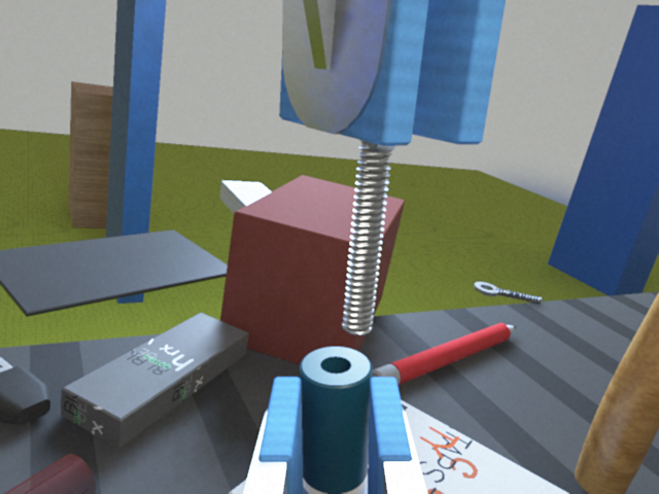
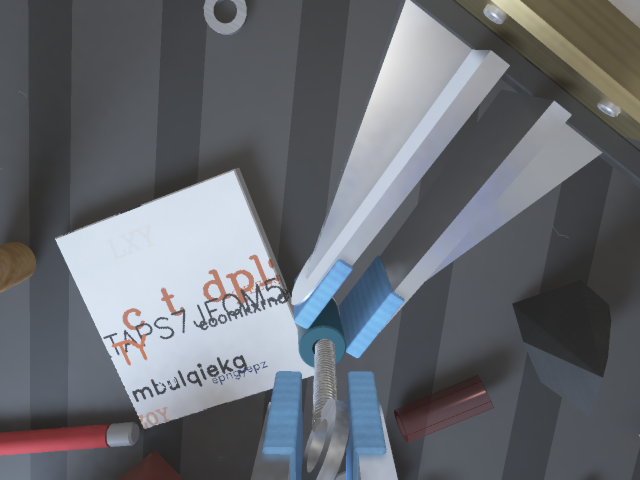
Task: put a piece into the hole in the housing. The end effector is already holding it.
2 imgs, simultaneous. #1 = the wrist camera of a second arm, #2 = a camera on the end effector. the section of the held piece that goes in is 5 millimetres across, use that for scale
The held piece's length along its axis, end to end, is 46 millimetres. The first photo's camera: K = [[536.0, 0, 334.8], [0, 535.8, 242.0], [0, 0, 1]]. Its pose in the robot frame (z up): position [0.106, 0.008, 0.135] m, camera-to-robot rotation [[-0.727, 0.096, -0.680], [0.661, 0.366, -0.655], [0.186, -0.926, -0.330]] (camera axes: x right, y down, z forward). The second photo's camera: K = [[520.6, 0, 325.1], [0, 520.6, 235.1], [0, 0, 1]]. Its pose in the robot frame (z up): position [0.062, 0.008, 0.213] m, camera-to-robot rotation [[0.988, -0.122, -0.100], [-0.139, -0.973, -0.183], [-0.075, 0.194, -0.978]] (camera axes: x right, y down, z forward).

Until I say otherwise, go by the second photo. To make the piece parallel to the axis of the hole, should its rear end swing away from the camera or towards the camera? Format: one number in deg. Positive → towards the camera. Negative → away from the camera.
-1.0

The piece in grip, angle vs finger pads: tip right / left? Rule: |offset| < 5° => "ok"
ok

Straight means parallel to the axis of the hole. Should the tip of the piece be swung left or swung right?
It should be swung left.

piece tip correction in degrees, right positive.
-4.3

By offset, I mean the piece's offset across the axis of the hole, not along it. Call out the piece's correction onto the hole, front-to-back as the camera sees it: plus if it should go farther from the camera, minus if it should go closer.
+5.7 mm

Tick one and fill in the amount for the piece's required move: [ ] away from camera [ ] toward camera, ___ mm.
Away from camera, 5.7 mm
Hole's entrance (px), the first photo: [335, 364]
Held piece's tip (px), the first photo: [356, 328]
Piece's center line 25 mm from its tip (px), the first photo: [372, 178]
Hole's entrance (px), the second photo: [322, 348]
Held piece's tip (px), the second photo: [325, 347]
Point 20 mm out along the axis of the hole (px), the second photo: [328, 390]
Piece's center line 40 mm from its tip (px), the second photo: [324, 458]
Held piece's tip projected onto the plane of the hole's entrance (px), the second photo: [322, 328]
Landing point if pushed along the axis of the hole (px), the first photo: [355, 380]

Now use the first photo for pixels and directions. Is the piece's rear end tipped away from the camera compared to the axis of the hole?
Yes

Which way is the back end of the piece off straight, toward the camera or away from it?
Away from the camera, by 2.3°.
